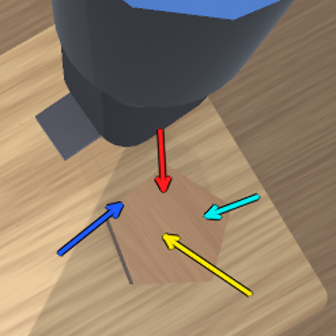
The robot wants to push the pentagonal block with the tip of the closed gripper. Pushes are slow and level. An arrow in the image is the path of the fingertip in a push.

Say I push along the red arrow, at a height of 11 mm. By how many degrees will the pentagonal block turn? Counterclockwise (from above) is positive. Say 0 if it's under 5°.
0
